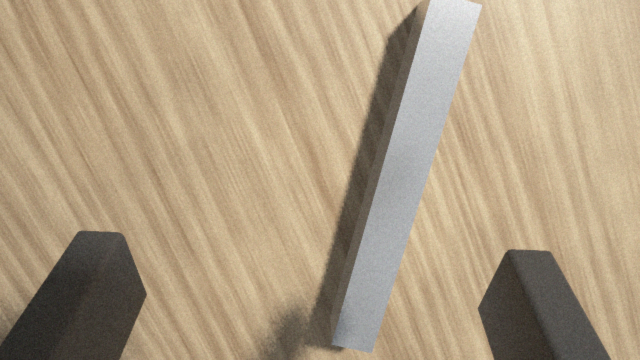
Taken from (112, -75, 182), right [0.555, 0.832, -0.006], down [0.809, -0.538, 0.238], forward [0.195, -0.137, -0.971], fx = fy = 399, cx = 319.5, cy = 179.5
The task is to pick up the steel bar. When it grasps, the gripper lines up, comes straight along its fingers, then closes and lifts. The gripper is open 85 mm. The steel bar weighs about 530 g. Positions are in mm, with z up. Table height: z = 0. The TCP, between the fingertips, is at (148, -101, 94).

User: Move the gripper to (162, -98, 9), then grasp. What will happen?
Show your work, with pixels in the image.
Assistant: Open fingertips: (246, 201) and (433, 210)
Their height above the table: 9 mm
Way in: clear.
The fingers overlap it by 21 mm from their tips.
Width at the pads: 25 mm
Once gripped, the pads press on it head-on.
Weight: about 530 g
Center of mass: (394, 185)
The pads can hold that.
Answer: It's held firmly, and lifts cleanly.
